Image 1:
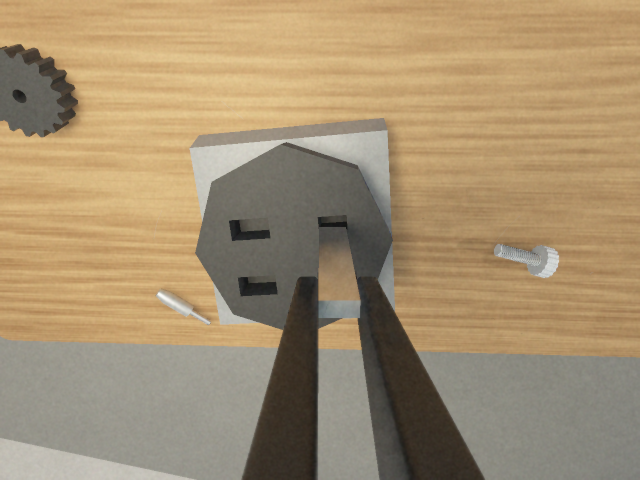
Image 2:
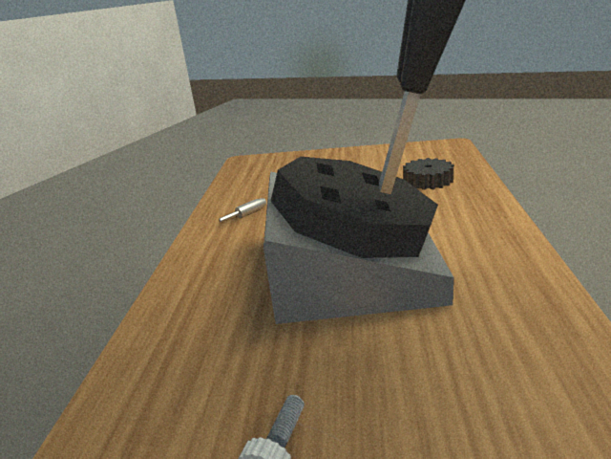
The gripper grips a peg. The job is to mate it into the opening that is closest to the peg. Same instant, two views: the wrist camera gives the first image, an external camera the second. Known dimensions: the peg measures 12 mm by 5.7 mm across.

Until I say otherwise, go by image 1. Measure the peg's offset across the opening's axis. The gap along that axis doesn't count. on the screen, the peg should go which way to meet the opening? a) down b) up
b
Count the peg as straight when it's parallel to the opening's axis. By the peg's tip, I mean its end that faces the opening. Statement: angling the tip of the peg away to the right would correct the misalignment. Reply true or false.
true
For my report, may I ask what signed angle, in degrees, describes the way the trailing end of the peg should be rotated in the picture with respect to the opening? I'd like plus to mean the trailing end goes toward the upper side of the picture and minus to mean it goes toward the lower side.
+3°
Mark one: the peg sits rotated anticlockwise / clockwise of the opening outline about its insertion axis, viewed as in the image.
clockwise
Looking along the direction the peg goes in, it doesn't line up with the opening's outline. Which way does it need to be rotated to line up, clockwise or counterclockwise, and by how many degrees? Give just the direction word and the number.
counterclockwise 5
